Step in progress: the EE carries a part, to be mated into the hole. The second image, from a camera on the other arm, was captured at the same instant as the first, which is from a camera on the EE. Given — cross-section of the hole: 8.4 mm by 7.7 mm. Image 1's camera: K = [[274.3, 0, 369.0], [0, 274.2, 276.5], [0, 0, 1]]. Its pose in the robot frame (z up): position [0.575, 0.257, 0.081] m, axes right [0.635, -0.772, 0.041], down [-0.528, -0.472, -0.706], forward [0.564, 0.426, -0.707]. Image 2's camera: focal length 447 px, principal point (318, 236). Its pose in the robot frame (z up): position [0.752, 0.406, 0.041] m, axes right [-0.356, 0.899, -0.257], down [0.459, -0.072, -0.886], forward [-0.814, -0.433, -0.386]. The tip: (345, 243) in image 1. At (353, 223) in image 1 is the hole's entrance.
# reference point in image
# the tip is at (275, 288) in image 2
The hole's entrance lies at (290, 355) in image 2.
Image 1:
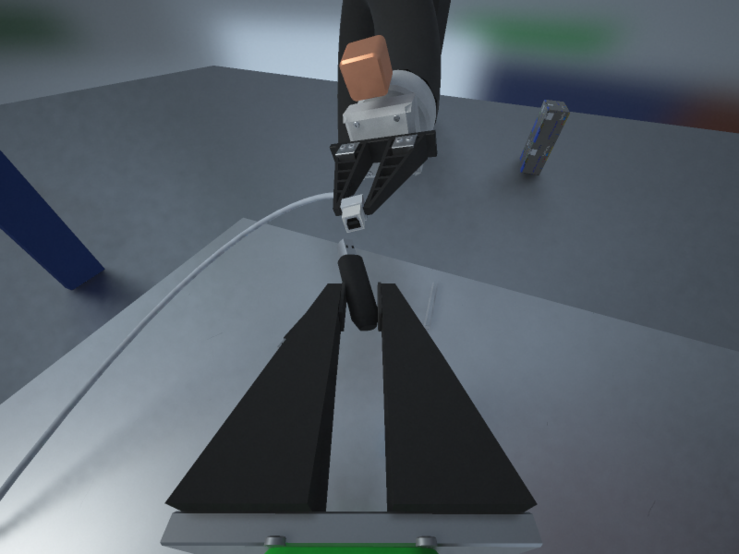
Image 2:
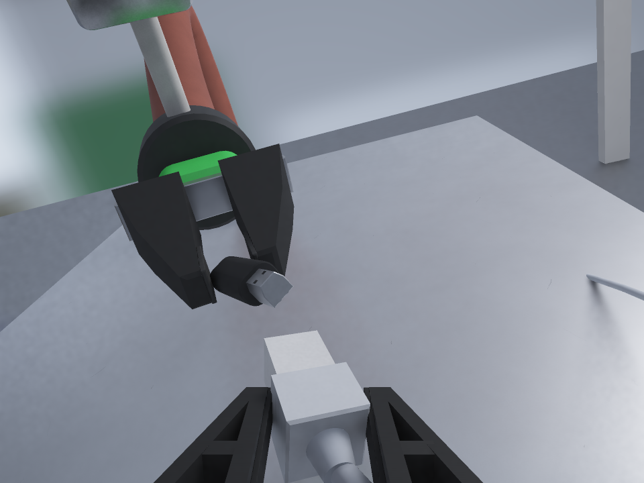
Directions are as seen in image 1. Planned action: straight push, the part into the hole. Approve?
No. Tilt the part's tail end 17° left and 16° to the near side, pivoting on its tip. Twist it 38° counterclockwise, as seen from its tail end. Shift the part 3.4 mm right and 1.4 mm to the far side. Then push it straight in.
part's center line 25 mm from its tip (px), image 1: (355, 279)
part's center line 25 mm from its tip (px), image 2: (246, 279)
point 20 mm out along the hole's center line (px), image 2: (270, 308)
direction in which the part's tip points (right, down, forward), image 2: [0.46, 0.01, -0.89]
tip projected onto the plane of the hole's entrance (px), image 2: (302, 343)
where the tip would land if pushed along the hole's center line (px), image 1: (348, 220)
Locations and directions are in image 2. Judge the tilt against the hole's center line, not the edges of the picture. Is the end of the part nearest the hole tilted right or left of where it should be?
right
